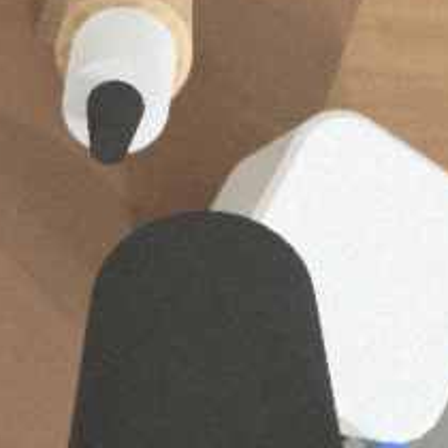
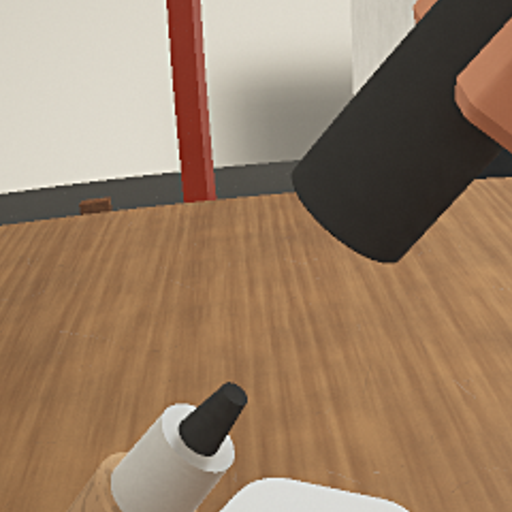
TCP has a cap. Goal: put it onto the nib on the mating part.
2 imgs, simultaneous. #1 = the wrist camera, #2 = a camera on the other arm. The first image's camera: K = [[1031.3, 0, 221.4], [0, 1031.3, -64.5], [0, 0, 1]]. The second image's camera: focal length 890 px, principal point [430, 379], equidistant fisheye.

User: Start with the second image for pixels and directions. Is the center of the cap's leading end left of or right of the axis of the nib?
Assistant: left
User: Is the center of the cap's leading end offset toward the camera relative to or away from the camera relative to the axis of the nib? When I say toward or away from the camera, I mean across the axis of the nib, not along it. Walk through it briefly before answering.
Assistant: The second image: leading end at [346, 215], nib at [235, 393]
The first image: leading end at [203, 307], nib at [108, 148]
Let g be the gap along the axis, d the offset away from the second image's camera, and s the offset to the right in the second image
s ≈ -4.0 mm
In the second image it looks 25.7 mm out along the axis: 0.84 g + 0.55 d + 0.01 s = 25.7
In the first image it looks 9.2 mm across the axis (right is positive): 0.96 d - 0.28 s = 9.2
Solving: g = 25.1 mm, d = 8.4 mm
Answer: away
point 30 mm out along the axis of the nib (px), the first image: [76, 349]
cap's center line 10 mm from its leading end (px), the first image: [204, 400]
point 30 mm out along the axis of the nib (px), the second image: [381, 226]
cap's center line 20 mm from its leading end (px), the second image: [451, 96]
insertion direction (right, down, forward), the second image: [-0.65, 0.64, 0.41]
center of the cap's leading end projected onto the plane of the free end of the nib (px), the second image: [234, 348]
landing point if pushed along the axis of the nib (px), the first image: [201, 148]
